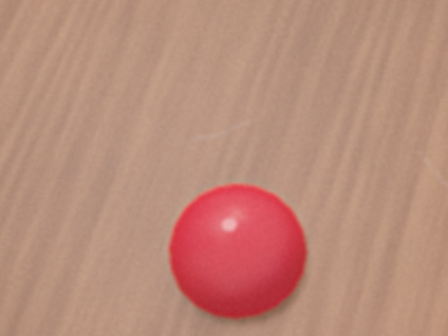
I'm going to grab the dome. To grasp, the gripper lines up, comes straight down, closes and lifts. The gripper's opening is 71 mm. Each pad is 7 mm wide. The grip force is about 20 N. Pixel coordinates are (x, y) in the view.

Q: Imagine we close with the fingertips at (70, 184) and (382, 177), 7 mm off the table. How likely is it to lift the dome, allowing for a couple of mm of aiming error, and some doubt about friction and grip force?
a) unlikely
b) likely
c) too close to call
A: a
